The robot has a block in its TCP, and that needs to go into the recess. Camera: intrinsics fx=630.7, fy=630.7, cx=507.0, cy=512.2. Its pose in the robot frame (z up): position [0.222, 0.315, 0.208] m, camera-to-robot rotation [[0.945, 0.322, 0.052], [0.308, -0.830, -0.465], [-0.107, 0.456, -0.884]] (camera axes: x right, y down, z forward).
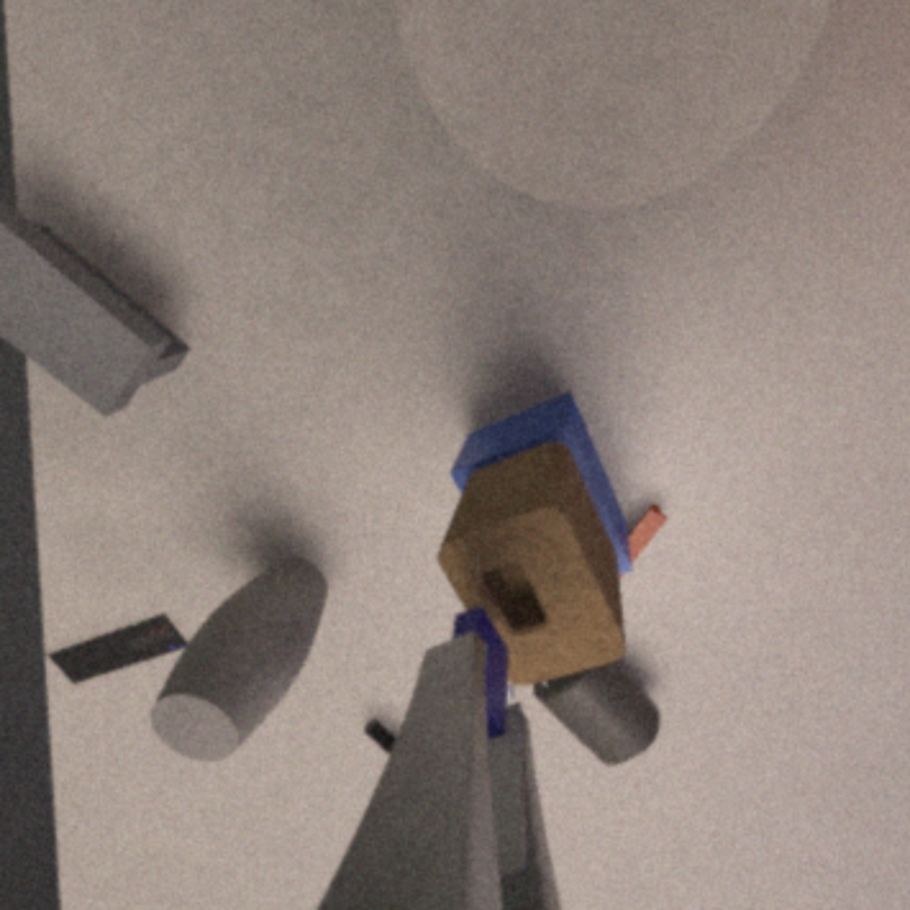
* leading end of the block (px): (482, 632)
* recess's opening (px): (515, 600)
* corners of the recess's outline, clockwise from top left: (480, 577), (518, 564), (549, 623), (512, 635)
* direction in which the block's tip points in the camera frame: [0.03, -0.53, 0.85]
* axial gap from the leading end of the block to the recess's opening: 8.7 mm
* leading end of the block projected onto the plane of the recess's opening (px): (487, 610)
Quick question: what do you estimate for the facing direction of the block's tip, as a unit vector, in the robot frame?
[-0.10, 0.06, -0.99]
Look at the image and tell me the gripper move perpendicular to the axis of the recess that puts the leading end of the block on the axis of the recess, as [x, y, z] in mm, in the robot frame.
[5.6, 5.6, 0.0]
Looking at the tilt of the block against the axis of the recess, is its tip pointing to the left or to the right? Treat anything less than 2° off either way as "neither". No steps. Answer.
left
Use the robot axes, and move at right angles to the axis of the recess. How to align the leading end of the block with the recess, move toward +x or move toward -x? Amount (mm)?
+x, 5.6 mm
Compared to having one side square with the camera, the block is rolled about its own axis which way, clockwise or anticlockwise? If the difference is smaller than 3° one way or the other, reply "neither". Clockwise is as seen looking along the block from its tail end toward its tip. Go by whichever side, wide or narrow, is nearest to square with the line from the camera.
anticlockwise
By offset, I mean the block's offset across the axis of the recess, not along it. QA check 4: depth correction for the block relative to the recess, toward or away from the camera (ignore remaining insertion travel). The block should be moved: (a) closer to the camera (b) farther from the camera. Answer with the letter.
a
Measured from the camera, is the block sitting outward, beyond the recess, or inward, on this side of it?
Outward
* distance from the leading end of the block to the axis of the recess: 7.9 mm
